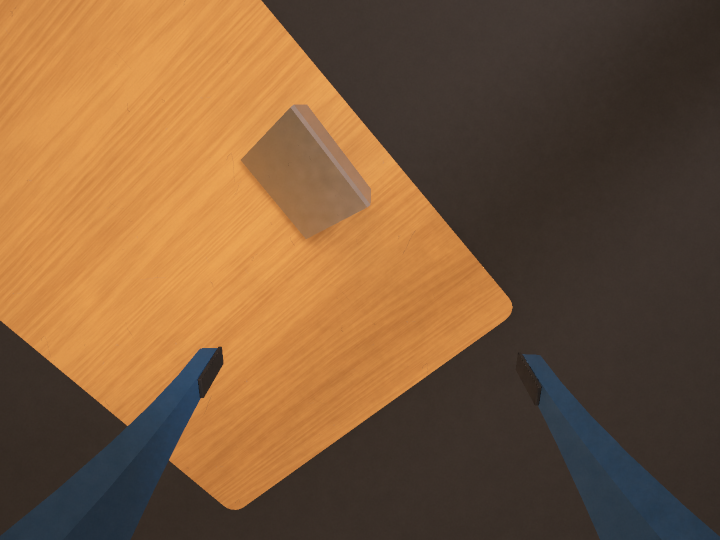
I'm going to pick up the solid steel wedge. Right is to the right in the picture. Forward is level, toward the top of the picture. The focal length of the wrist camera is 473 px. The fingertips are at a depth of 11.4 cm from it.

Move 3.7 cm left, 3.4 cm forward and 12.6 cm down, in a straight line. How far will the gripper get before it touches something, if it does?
All the way

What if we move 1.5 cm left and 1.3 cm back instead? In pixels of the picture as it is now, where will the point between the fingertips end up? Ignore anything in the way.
(308, 402)

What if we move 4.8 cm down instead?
(369, 286)

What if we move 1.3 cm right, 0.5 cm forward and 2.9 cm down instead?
(413, 294)

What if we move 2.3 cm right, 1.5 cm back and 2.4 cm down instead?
(446, 361)
